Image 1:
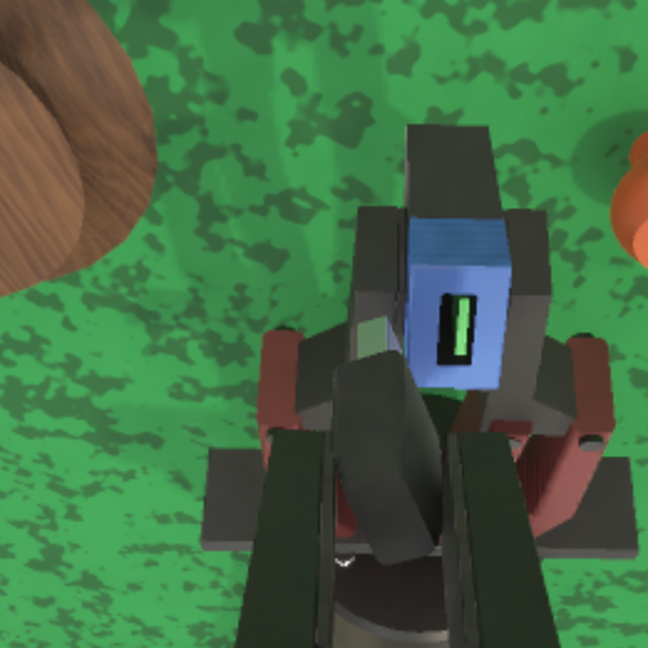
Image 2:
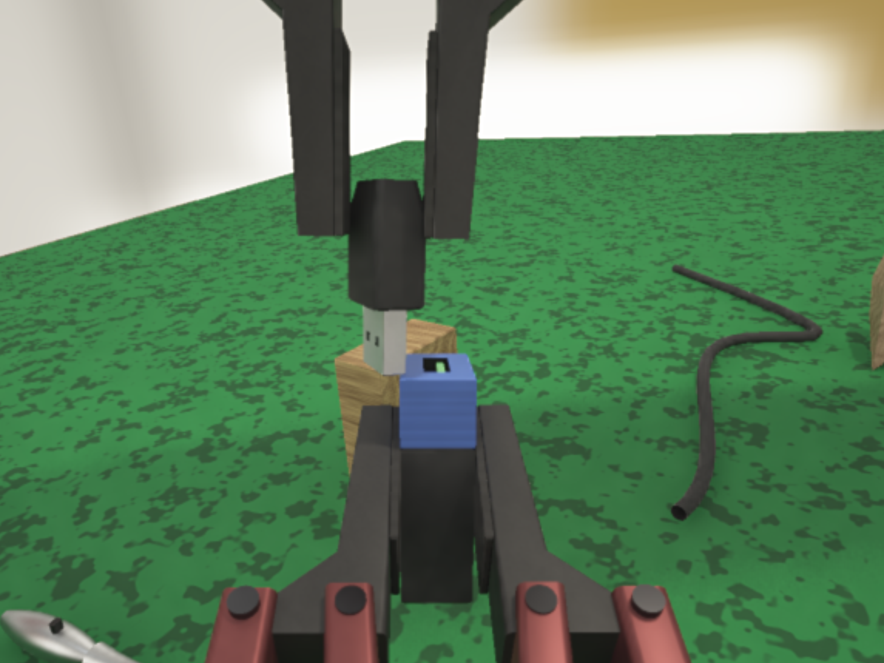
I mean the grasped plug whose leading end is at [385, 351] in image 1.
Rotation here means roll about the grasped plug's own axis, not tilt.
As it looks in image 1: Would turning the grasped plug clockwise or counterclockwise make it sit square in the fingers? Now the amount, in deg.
Clockwise, 21°
